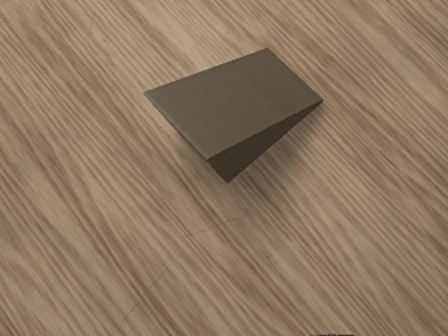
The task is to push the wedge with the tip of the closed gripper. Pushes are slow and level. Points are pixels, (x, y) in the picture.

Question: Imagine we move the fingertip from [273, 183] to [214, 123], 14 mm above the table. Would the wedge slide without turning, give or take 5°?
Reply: No
